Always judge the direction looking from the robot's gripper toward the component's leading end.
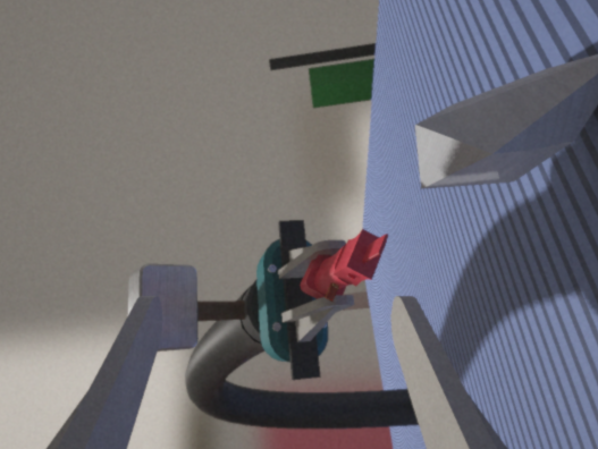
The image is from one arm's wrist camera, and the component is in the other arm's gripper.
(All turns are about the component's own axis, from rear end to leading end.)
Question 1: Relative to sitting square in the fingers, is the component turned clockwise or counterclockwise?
Counterclockwise
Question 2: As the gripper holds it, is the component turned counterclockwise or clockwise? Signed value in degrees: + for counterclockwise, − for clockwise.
30.8
